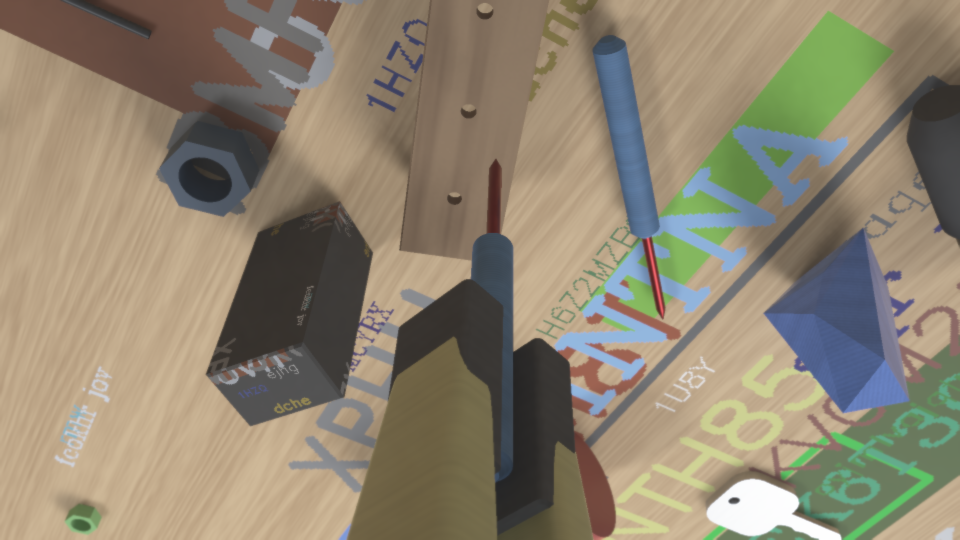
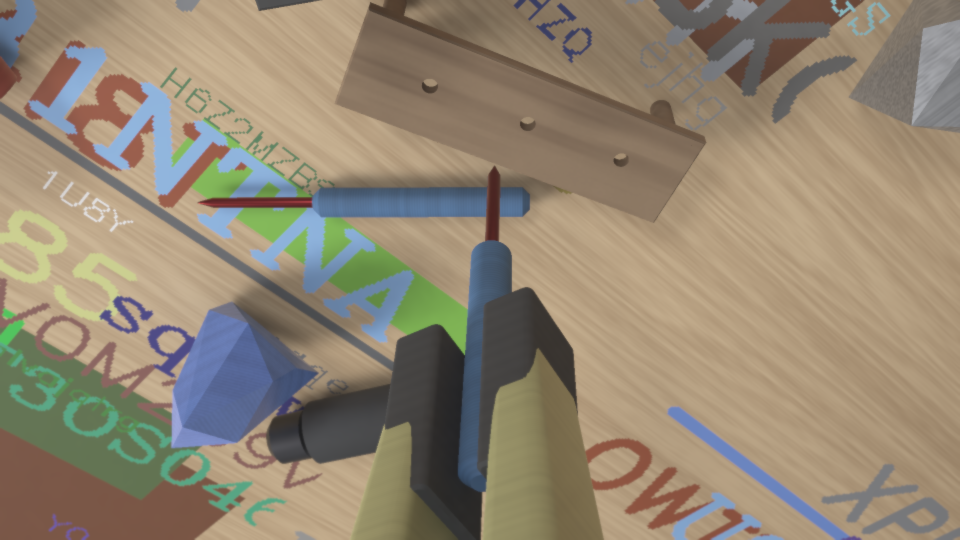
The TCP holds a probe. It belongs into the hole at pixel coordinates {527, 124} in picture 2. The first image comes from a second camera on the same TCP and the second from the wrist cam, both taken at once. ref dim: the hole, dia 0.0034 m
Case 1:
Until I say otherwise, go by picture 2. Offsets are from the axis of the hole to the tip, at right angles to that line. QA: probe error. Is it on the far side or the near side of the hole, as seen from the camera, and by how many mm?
Far side, 4.4 mm
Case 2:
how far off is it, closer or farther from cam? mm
farther, 4.4 mm
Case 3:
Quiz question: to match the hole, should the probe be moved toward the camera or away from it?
Toward it
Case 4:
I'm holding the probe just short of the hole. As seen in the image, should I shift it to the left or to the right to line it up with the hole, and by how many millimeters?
To the right, 7.0 mm
